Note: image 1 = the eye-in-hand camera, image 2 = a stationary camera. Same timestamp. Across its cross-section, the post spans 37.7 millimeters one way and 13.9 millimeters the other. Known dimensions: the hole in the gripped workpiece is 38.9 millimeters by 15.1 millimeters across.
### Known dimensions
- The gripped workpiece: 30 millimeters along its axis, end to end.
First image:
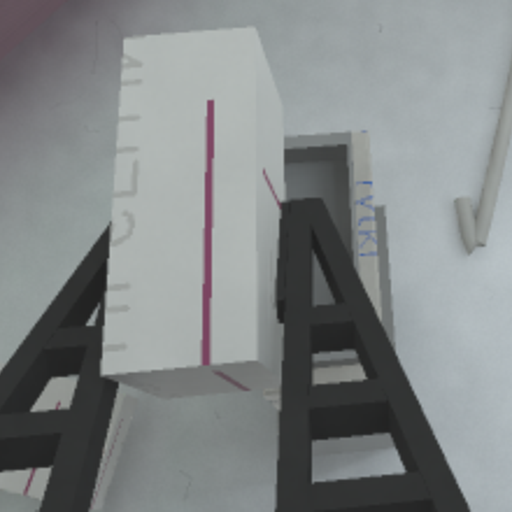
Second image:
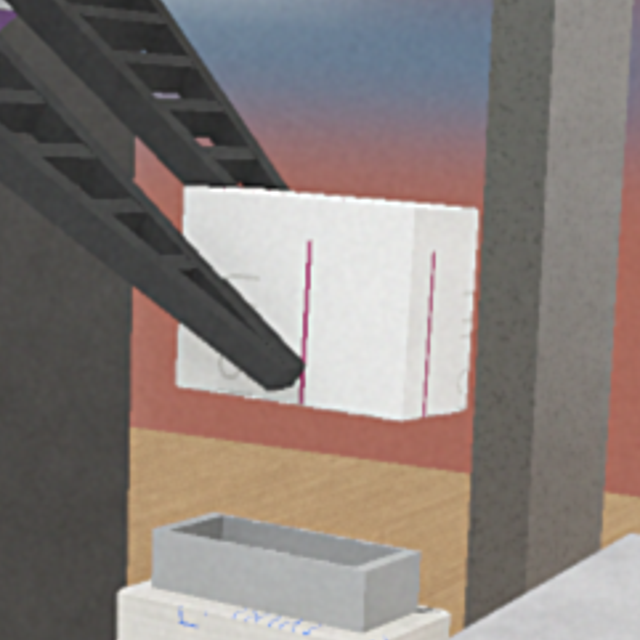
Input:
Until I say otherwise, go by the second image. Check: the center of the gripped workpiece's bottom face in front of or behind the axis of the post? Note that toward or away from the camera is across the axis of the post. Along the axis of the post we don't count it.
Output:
behind
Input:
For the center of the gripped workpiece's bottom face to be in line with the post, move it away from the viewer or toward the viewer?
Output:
toward
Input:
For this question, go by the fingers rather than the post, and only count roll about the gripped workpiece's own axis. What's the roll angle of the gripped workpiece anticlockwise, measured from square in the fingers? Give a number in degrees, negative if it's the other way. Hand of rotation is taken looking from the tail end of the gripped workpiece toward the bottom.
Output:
0.0
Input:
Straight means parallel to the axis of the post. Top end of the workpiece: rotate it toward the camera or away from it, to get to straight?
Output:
Toward
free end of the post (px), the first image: (316, 241)
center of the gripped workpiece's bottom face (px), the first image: (228, 242)
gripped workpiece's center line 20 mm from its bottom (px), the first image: (201, 207)
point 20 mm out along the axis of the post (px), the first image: (309, 210)
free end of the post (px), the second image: (285, 540)
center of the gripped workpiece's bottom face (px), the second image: (320, 398)
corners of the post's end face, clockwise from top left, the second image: (152, 528), (214, 512), (420, 551), (365, 571)
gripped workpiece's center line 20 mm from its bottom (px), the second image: (327, 266)
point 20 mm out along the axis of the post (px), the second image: (289, 405)
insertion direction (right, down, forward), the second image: [-0.06, 0.99, 0.15]
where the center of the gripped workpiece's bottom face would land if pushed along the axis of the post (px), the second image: (316, 521)
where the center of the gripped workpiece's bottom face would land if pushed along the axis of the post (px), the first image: (243, 269)
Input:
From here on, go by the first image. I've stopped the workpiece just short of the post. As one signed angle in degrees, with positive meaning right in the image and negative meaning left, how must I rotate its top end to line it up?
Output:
2.1°
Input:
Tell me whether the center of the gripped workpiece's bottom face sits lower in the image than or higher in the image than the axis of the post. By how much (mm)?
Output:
4.7 mm lower
